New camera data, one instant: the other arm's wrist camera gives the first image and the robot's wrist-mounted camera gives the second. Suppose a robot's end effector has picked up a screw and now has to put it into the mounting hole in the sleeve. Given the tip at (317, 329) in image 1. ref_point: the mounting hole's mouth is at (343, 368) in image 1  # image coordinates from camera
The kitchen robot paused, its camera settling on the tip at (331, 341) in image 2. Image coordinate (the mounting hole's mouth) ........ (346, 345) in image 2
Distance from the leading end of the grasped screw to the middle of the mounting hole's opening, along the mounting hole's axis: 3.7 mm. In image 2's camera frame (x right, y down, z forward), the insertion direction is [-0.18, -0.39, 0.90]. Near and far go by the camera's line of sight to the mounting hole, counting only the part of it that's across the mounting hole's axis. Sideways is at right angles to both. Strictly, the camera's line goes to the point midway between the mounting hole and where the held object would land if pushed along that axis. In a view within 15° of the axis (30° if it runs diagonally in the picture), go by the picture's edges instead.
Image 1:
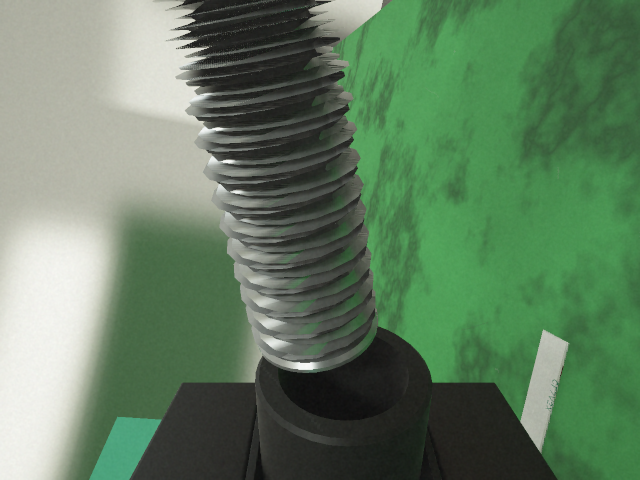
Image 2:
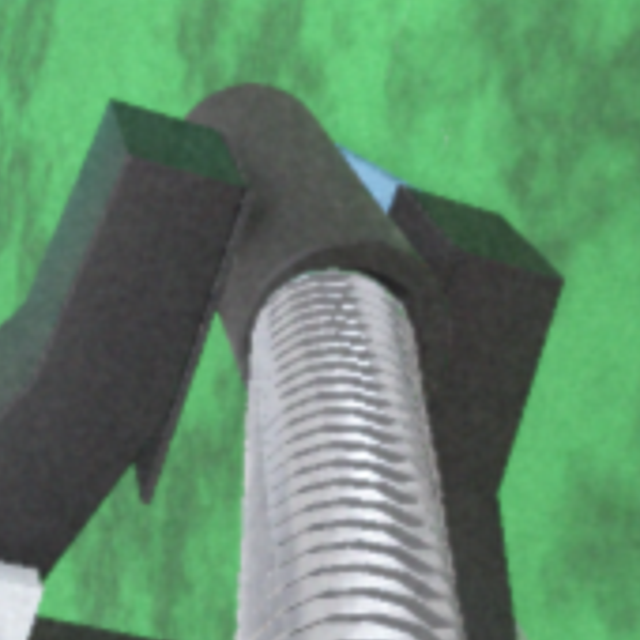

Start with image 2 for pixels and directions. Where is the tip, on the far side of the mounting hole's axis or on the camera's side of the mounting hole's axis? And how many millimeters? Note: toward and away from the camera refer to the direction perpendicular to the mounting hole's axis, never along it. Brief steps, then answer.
Image 2: tip at (331, 341), mounting hole at (346, 345)
Image 1: tip at (317, 329), mounting hole at (343, 368)
Let g be the gap along the axis, d the offset away from image 2's camera, and s the offset to the right in image 2
s ≈ -0.9 mm
In image 2 it looks -0.8 mm out along the axis: 0.43 g + 0.9 d + 0.01 s = -0.8
In image 1 it looks 3.5 mm out along the axis: 0.75 g - 0.43 d + 0.5 s = 3.5
Solving: g = 3.7 mm, d = -2.7 mm
Answer: 2.7 mm to the camera's side
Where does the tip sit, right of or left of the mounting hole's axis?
Left
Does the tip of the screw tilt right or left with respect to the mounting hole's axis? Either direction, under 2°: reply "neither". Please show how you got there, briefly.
Tip at (331, 341)
30 mm back along its center line: (344, 547)
If it were straight, that would be at (433, 536)
The difference has a component of 83.0 px left
At about 17.48 px/mm, that's 83.0 / 17.48 = 4.7 mm
Its rear end leans asin(4.7 / 30) = 9° that way, so its tip points right
Answer: Right
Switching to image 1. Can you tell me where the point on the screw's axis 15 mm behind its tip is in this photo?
(287, 184)
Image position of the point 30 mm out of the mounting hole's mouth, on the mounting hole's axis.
(352, 21)
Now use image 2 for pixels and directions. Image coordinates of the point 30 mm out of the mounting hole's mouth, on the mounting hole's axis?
(448, 533)
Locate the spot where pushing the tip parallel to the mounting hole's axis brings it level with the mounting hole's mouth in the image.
(322, 322)
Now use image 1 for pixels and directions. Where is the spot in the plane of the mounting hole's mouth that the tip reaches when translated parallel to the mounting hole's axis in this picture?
(317, 360)
